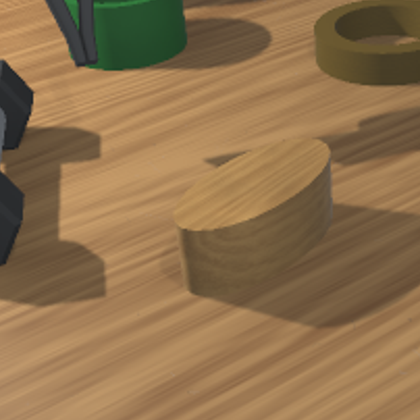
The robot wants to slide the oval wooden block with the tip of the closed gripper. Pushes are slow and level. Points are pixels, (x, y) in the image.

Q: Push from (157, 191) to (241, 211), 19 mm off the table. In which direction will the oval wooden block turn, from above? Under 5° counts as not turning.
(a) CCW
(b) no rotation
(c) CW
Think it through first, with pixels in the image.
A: In the image, it goes mostly right.
The center of mass is at (257, 213).
The push's line passes through the center of mass.
Pushing right, through the center of mass, slides it with almost no turn.
Answer: b
